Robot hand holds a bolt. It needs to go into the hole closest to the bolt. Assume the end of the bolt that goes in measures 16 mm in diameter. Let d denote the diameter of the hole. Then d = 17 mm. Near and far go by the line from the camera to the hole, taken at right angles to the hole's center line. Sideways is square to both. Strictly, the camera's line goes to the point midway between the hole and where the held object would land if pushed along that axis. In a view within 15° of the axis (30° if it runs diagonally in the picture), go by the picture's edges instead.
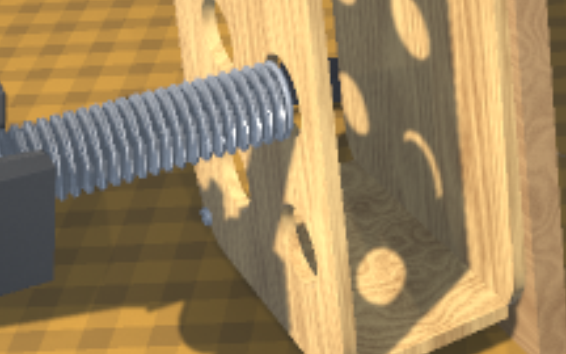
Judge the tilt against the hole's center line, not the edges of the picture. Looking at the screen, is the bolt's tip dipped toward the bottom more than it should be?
Yes
